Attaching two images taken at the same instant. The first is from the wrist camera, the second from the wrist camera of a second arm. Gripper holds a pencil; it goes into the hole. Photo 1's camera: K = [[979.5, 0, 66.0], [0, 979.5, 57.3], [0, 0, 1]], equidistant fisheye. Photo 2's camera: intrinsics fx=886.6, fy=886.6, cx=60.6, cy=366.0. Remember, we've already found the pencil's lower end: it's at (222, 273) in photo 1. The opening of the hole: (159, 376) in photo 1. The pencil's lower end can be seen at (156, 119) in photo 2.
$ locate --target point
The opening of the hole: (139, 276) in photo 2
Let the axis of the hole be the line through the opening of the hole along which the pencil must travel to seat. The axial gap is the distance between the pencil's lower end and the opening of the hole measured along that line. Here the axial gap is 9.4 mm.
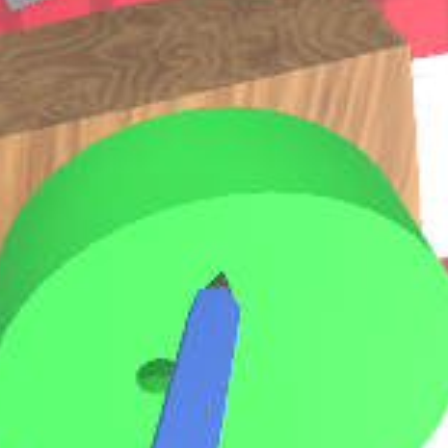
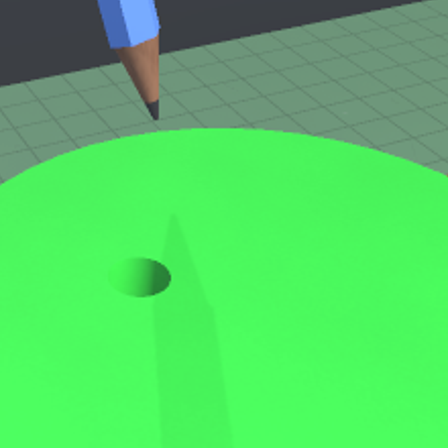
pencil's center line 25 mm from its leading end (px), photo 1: (209, 334)
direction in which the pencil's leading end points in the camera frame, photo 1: [0.23, -0.20, 0.95]
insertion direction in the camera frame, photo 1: [-0.04, -0.39, 0.92]
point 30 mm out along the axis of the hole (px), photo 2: (150, 107)
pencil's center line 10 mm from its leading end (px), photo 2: (142, 66)
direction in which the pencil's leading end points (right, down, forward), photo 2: [0.30, 0.78, 0.55]
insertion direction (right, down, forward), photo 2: [0.01, 0.72, 0.70]
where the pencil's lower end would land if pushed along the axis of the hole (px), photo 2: (153, 164)
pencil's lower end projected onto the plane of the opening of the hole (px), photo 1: (213, 246)

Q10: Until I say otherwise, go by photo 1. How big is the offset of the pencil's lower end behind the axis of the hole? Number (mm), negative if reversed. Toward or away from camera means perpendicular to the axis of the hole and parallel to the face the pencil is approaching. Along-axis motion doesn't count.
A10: -30.3

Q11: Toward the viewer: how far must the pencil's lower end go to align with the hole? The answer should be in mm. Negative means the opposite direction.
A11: -30.3

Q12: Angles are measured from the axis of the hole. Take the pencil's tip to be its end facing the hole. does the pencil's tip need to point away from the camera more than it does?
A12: no

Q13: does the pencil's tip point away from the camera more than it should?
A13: yes

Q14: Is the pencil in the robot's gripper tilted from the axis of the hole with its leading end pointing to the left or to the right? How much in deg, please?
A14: 12 degrees right

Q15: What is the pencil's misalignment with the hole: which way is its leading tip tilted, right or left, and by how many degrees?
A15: Right, 12 degrees

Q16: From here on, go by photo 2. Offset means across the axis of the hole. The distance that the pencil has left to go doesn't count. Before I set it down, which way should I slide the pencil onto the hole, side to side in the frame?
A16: Left

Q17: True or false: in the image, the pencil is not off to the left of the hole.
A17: True
